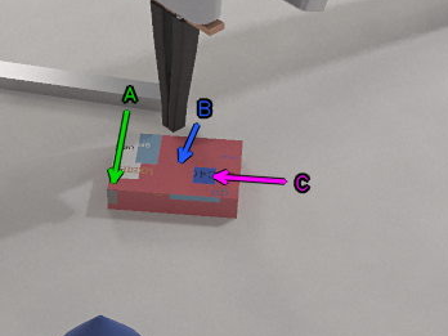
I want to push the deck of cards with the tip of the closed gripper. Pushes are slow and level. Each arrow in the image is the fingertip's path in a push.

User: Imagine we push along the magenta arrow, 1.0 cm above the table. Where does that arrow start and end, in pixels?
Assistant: From [284, 181] to [215, 176]

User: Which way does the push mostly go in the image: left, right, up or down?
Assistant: left

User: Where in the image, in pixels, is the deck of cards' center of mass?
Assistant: [176, 174]

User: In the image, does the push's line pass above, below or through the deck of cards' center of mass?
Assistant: Through it

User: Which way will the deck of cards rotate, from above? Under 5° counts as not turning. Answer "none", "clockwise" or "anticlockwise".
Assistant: none
